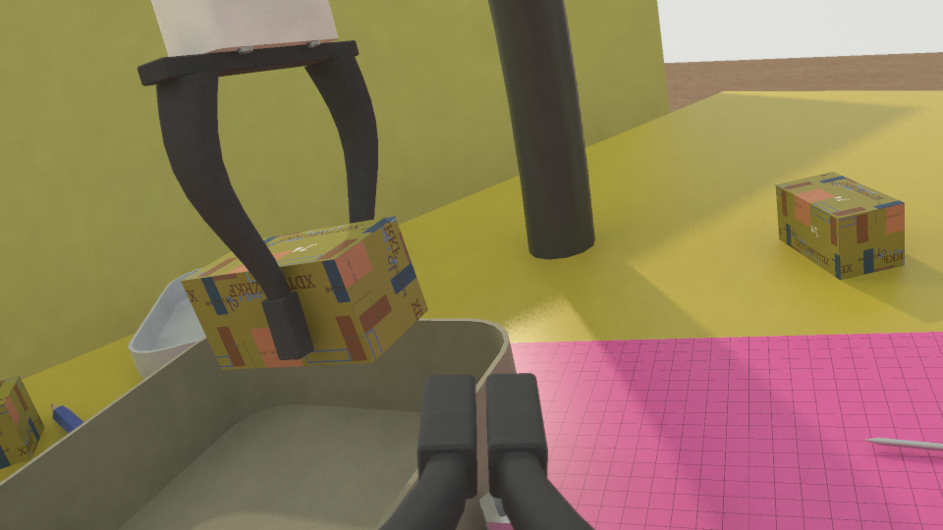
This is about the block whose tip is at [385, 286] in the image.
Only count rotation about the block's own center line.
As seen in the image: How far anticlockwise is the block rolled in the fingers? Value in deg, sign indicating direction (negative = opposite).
7
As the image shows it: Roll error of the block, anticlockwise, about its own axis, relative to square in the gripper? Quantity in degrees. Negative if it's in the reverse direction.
7
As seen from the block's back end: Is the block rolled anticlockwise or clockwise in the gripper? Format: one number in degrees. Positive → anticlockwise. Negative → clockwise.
-7
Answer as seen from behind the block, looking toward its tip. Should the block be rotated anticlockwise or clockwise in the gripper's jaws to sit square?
anticlockwise
